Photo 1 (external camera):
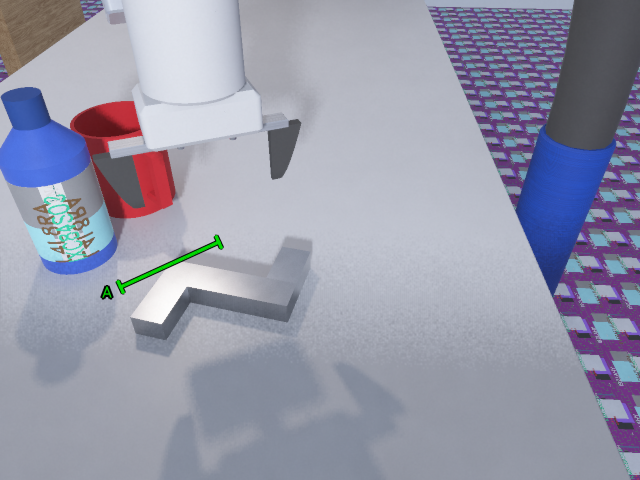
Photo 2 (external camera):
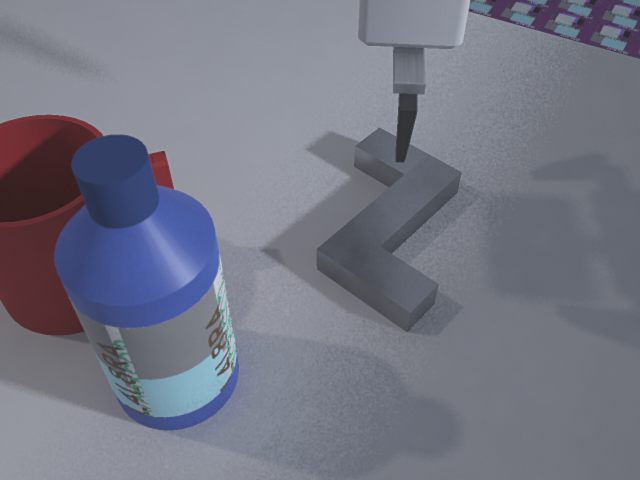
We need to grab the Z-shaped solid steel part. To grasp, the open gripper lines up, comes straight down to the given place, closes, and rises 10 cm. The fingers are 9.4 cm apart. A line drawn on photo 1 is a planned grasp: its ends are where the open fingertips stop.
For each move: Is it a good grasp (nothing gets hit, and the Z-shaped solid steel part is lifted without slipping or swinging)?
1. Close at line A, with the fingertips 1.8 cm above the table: No.
